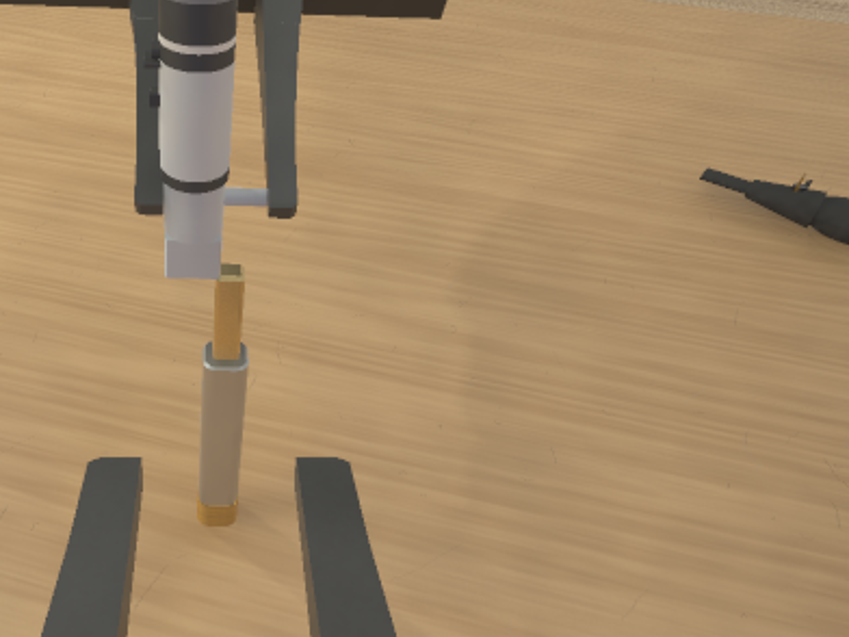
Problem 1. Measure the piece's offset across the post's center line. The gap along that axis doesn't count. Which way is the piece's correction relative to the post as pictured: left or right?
Right
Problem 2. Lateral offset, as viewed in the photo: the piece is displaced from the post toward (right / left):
Left
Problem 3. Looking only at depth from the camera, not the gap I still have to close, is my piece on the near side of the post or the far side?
It's on the far side.
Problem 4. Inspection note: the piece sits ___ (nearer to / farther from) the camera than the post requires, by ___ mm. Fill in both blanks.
Farther from, 2 mm
